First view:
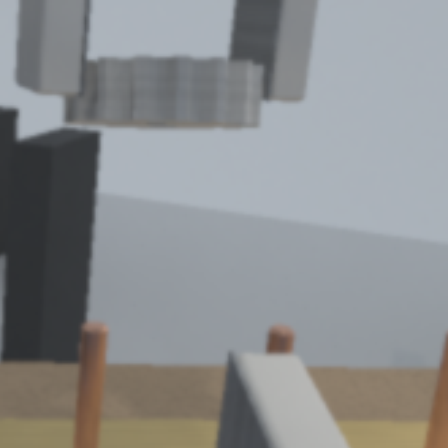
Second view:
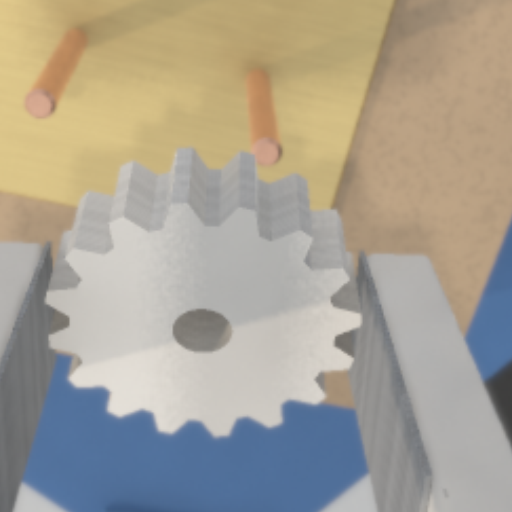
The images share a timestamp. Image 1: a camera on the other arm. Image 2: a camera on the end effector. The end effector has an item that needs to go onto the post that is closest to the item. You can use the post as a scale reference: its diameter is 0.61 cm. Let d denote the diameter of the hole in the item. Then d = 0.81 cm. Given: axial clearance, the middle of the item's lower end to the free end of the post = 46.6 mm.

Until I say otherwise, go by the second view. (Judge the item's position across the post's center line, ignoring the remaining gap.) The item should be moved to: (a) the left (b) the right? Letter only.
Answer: b
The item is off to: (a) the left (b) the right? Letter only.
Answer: a
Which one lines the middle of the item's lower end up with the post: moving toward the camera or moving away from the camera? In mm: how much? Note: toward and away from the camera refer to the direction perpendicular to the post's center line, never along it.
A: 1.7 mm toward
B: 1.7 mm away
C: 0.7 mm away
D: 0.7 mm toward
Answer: B
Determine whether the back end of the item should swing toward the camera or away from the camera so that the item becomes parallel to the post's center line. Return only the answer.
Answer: toward
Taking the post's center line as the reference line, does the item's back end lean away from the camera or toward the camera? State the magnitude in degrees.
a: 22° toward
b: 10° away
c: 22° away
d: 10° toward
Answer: b
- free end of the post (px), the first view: (95, 324)
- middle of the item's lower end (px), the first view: (160, 124)
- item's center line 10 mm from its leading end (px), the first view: (161, 78)
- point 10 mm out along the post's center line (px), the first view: (98, 283)
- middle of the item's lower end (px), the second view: (205, 269)
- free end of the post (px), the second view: (266, 153)
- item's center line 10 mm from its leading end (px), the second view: (203, 317)
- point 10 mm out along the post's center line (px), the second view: (269, 174)
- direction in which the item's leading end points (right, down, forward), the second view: [0.02, -0.55, 0.84]
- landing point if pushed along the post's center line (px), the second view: (209, 148)
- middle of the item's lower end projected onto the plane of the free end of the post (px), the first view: (141, 323)
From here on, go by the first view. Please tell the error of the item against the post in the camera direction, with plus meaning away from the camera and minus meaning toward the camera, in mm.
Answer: +3.8 mm
